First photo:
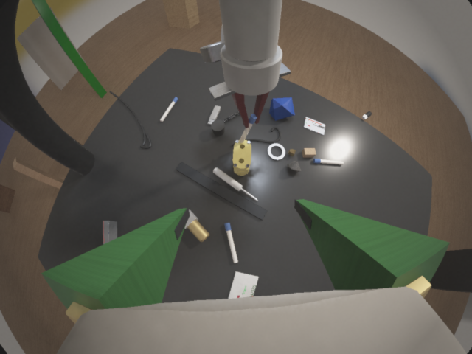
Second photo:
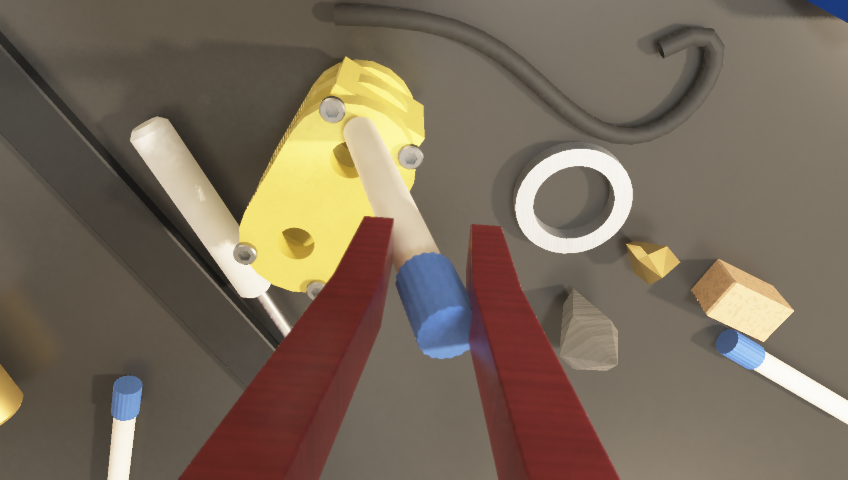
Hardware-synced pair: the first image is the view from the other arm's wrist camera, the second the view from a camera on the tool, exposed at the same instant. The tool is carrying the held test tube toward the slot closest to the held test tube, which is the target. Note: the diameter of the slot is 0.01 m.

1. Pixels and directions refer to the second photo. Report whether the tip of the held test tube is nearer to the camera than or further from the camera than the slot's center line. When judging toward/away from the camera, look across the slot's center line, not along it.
Nearer
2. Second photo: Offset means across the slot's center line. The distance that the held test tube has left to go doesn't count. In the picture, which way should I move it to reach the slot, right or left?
left
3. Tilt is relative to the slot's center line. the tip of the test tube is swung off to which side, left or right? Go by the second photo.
left
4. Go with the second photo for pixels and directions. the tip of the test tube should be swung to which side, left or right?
right
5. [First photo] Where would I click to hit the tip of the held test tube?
(241,141)
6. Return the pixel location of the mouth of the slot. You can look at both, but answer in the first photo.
(242,146)
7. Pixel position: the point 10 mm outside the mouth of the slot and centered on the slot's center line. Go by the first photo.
(242,144)
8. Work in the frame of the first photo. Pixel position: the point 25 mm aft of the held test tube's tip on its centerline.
(245,134)
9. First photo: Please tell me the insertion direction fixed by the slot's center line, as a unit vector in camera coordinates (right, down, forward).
[0.00, 0.30, 0.95]
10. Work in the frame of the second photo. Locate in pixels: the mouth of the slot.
(349,160)
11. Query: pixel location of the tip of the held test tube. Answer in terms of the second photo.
(359,130)
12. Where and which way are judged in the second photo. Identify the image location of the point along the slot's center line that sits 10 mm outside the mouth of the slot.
(346,177)
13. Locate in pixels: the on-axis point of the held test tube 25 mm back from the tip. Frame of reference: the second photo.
(380,178)
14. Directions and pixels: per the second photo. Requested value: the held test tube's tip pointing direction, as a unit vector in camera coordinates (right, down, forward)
[-0.26, -0.53, 0.81]
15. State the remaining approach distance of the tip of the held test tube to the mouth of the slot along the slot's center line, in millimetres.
2.7 mm
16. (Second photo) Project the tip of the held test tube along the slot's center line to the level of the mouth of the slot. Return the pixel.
(360,126)
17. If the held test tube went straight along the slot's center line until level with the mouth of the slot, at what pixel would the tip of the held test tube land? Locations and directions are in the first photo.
(241,142)
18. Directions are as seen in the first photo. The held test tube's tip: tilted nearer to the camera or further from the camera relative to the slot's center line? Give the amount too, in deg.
5° nearer
